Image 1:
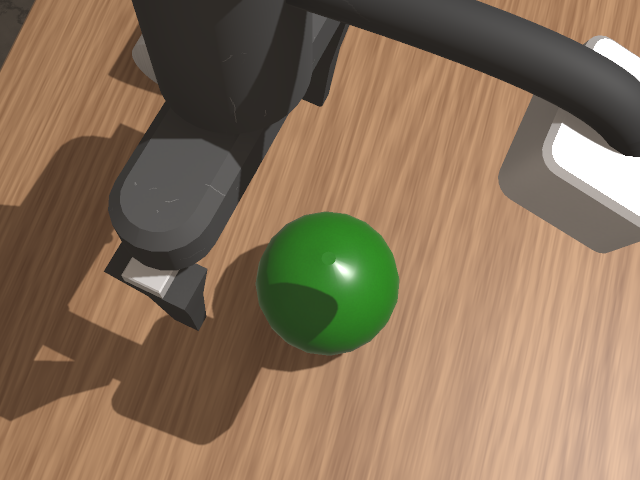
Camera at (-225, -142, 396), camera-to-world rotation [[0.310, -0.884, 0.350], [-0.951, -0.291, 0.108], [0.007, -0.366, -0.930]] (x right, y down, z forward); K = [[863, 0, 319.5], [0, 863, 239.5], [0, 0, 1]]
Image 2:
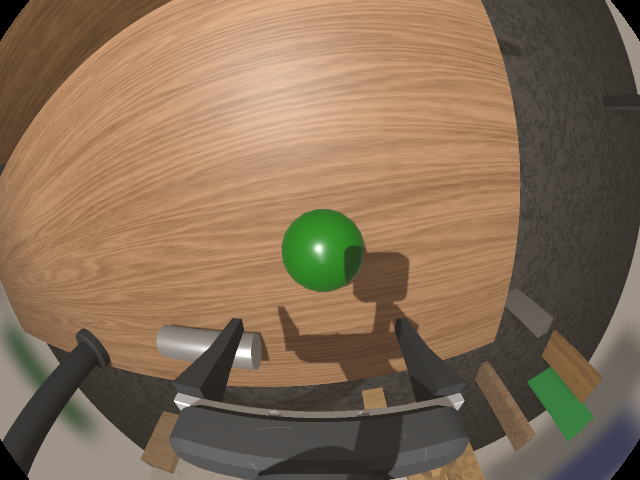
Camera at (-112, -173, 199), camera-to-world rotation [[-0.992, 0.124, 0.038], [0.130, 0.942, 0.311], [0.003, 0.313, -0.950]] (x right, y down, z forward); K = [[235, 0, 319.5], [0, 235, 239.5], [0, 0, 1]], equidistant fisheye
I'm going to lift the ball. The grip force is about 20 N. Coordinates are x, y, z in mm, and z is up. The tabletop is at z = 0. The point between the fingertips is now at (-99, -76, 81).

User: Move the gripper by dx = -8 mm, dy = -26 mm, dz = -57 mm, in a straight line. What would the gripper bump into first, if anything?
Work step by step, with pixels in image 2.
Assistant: Path of the gripper's tip: (319, 327) to (324, 255)
Height above the table: 81 mm to 24 mm
Nothing is in the way.
Answer: Nothing
